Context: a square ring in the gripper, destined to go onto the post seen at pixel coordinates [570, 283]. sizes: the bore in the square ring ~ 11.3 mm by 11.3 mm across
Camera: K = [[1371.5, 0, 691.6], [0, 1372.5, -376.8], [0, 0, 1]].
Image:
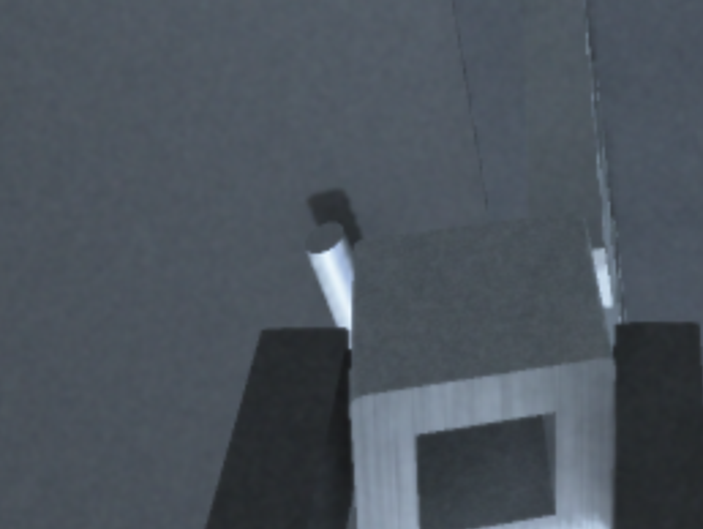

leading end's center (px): (472, 313)
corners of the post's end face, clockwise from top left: (528, 260), (604, 248), (612, 305), (537, 318)
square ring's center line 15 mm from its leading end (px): (485, 454)
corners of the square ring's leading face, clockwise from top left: (352, 238), (585, 207), (583, 383), (362, 418)
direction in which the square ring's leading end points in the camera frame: [-0.22, -0.31, 0.92]
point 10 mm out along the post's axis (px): (575, 367)
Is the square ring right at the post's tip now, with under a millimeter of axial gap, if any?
no
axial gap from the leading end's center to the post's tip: 7.5 mm
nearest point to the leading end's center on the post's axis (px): (574, 345)
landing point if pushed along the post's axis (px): (474, 252)
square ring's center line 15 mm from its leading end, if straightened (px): (468, 460)
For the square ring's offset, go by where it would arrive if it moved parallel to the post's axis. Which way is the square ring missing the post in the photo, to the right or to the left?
It's missing it to the left.
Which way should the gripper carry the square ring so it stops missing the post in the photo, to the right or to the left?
It should carry it to the right.
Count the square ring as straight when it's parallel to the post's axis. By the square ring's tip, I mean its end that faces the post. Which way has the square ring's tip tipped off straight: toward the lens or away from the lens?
Away from the lens, by 2°.
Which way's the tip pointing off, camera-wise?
Away from the camera.
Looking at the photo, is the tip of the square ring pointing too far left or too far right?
It's pointing too far left.
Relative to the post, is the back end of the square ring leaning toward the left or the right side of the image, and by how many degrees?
Toward the right side, 5 degrees
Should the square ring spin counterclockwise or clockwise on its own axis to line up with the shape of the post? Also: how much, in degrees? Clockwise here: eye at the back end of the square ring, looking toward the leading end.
counterclockwise, 7°
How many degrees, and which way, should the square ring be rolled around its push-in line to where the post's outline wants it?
7° counterclockwise.
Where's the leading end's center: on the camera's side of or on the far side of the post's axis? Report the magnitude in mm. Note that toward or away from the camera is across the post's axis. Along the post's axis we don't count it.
camera's side, 4.9 mm
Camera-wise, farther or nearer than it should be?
Nearer
